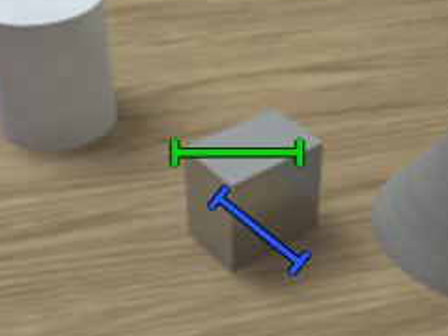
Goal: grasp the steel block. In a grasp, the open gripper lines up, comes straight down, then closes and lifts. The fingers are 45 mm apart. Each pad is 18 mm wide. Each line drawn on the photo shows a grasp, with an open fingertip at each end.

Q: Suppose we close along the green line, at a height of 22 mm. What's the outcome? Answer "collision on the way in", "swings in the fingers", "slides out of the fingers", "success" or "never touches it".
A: collision on the way in
